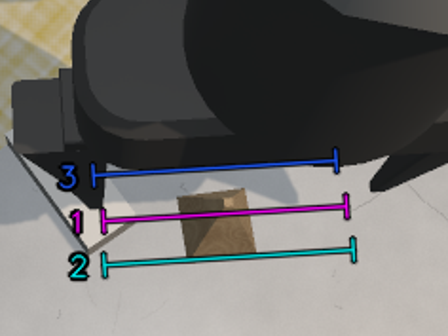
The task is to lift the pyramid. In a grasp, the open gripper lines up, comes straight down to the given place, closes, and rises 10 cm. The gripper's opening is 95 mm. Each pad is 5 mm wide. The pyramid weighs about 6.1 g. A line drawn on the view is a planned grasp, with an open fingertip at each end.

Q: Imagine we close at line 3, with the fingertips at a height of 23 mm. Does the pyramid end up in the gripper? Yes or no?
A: No
